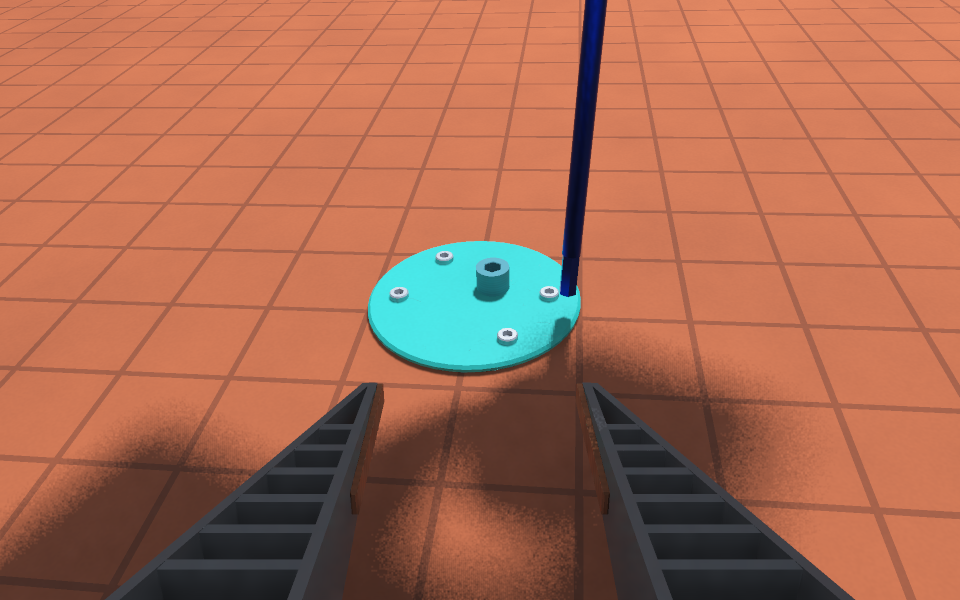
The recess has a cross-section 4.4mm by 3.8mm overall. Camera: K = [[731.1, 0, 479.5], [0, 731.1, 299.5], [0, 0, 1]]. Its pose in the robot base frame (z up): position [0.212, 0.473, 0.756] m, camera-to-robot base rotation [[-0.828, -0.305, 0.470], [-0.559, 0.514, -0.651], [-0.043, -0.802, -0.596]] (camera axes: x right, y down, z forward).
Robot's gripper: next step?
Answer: Tilt the held hex driver's top 4° to the left and 7° toward the viewer, pivoting on its leading end. Twist it 2° clockwise, as seen from its top. Shift the held hex driver 18 mm to the left and 12 mm away from the viewer. Then push it straight in.
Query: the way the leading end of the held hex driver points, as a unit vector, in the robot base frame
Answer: [-0.01, 0.14, -0.99]
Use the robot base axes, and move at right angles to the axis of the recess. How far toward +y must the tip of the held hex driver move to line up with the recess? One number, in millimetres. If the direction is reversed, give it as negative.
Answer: -1
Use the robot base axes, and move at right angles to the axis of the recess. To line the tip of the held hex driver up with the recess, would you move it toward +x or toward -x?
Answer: +x
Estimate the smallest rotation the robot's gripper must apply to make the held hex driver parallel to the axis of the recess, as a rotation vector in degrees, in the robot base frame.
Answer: [-8, -1, 0]
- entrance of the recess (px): x=492, y=266
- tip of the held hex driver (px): x=567, y=293
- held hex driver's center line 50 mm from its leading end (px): x=589, y=69
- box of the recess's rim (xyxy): [484, 262, 500, 271]
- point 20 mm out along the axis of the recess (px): x=489, y=193
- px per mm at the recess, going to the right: 4.1
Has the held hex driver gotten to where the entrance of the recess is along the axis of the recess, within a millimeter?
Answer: yes
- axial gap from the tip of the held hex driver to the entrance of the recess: 0 mm
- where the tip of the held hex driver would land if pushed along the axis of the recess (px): x=567, y=294
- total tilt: 8°
